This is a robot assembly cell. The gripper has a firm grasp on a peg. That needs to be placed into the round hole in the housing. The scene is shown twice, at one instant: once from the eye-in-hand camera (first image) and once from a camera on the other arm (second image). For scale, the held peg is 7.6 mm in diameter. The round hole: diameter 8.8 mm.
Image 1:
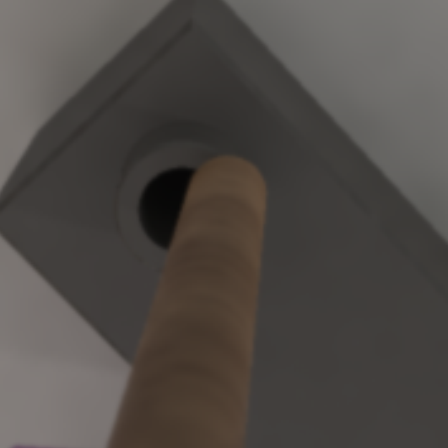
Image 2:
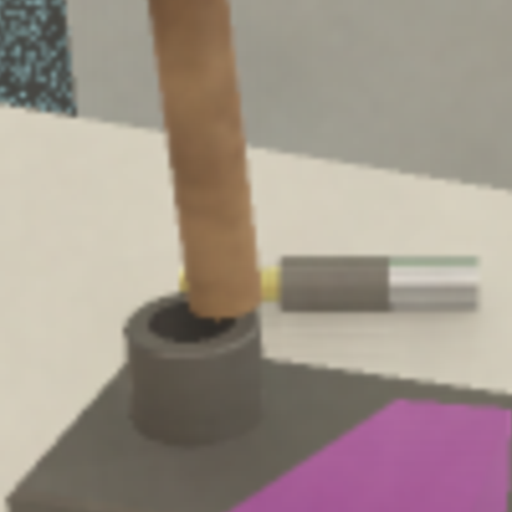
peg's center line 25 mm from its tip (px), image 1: (213, 264)
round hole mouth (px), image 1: (182, 210)
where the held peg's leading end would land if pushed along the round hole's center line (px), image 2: (226, 303)

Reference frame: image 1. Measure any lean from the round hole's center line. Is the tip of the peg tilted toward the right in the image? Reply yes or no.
yes
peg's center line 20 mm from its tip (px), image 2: (204, 125)
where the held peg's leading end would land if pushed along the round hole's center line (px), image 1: (227, 193)
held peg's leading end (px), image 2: (225, 300)

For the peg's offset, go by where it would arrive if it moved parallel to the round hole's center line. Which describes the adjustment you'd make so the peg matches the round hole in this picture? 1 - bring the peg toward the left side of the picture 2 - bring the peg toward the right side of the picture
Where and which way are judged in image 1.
1

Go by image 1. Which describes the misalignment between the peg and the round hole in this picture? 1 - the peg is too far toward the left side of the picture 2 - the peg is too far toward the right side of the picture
2
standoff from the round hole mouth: 0.3 mm
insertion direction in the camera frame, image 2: [-0.02, 0.90, 0.44]
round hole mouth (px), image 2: (192, 321)
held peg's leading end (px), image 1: (227, 194)

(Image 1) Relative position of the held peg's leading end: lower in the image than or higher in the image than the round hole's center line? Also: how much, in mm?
1.8 mm higher

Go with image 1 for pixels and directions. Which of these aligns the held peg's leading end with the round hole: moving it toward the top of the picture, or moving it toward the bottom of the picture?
down
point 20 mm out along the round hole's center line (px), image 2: (179, 142)
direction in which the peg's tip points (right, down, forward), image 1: [0.13, -0.29, 0.95]
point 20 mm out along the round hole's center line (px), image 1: (176, 268)

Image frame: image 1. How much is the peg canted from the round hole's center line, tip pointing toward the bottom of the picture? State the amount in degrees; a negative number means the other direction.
0
